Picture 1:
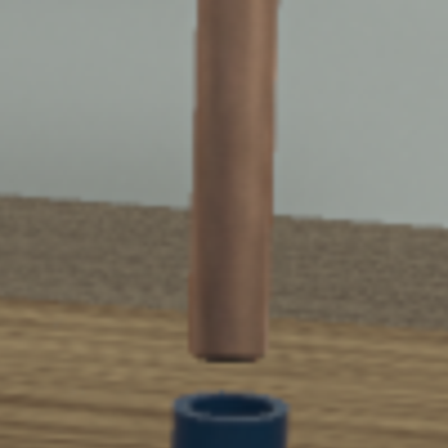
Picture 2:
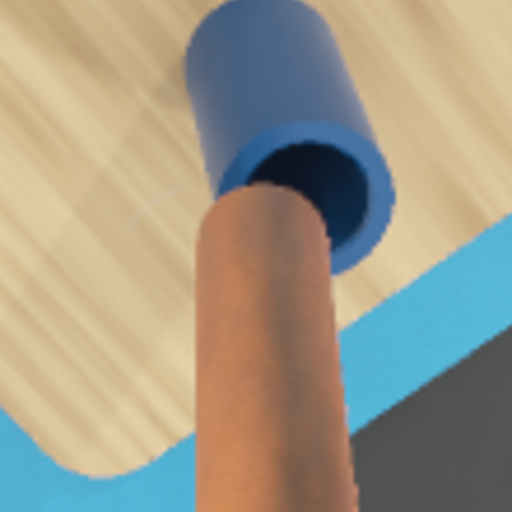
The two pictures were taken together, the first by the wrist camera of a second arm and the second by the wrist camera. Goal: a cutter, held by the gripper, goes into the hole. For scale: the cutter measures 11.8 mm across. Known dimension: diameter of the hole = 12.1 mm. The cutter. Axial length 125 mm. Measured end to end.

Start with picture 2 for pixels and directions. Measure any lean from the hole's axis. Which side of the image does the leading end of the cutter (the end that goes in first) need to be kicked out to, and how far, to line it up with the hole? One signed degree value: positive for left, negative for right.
5.4°
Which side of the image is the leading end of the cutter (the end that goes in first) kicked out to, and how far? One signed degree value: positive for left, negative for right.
-5.4°
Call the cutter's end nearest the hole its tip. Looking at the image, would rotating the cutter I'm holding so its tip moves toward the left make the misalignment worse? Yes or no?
No
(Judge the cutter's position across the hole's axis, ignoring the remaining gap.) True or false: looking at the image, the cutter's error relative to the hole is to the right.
False
